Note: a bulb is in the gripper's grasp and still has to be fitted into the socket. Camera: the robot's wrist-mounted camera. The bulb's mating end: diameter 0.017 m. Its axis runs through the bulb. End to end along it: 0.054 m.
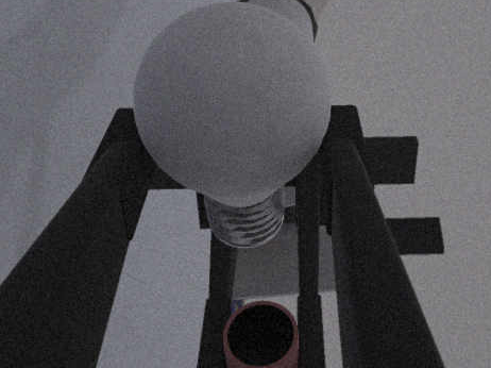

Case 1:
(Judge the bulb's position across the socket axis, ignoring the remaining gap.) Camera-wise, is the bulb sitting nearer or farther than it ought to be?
farther
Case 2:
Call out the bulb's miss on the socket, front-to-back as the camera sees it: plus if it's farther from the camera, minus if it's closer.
+1.6 mm
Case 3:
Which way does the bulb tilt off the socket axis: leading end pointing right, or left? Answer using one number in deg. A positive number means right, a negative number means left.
1
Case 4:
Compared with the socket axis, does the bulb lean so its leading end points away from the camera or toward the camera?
Away
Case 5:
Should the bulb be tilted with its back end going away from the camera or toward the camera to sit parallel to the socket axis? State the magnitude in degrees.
6 degrees away
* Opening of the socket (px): (260, 334)
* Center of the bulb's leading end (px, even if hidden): (247, 216)
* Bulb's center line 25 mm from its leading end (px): (239, 145)
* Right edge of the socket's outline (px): (293, 329)
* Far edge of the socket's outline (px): (258, 304)
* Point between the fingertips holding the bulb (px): (239, 129)
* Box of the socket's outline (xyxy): [227, 304, 293, 366]
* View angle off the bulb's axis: 33 degrees
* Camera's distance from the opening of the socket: 18.2 cm
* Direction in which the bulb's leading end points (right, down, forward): [-0.04, 0.67, 0.75]
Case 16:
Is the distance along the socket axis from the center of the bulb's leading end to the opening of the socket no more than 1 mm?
No
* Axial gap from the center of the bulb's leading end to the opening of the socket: 49.4 mm
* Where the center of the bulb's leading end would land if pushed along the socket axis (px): (257, 329)
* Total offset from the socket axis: 1.8 mm
